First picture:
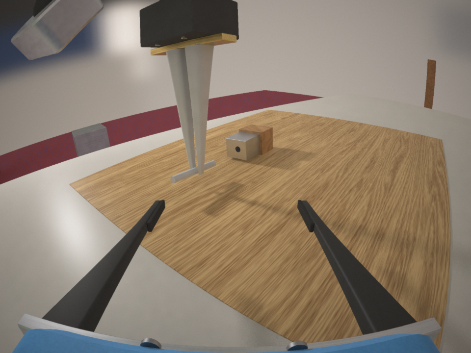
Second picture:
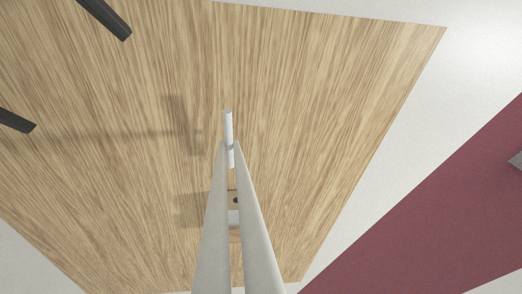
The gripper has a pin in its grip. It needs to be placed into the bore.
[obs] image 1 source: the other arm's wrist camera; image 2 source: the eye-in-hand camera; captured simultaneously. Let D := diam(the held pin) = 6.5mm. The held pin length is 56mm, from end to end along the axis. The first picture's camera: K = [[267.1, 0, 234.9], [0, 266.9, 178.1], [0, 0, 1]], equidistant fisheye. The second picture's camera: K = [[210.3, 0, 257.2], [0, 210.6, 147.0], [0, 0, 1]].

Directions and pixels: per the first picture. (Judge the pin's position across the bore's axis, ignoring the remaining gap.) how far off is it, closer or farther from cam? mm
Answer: closer, 4.2 mm
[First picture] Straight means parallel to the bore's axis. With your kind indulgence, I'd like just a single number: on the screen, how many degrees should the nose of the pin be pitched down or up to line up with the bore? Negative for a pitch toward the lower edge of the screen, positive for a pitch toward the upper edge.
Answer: +4°
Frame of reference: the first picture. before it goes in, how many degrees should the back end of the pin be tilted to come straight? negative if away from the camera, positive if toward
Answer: -3°
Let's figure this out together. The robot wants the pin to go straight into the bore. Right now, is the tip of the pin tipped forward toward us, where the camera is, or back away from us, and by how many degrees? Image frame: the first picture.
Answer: Back away from us, 3 degrees.
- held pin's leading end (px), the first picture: x=213, y=163
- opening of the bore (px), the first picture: x=237, y=149
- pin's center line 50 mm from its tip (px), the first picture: x=178, y=177
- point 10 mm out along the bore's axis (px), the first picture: x=232, y=151
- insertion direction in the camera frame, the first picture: [0.59, -0.38, 0.71]
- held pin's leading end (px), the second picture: x=230, y=165
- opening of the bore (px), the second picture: x=236, y=200
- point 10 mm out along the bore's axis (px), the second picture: x=236, y=193
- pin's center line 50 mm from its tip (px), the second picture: x=227, y=118
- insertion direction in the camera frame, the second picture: [-0.05, 0.78, 0.62]
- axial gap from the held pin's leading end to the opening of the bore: 48.5 mm
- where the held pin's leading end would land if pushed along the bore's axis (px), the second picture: x=232, y=201
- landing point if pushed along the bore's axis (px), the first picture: x=240, y=149
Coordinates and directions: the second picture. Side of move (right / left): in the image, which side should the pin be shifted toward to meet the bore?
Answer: Right
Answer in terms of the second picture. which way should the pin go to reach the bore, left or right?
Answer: right
